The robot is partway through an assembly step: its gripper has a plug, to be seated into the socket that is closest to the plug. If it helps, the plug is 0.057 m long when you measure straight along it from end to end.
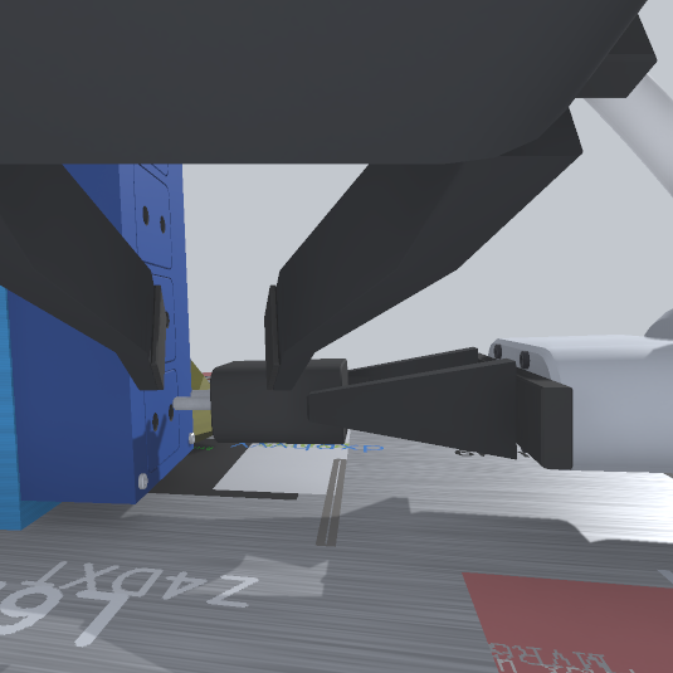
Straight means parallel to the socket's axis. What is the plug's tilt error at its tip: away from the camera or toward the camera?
The tip is off by 4° away from the camera.

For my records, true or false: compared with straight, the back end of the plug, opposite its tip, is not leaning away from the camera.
True

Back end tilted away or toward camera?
toward

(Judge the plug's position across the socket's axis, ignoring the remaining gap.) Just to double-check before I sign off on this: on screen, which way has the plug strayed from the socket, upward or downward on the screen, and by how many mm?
Upward, 6.3 mm

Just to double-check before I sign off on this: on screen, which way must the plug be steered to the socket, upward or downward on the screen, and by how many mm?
Downward, 6.3 mm
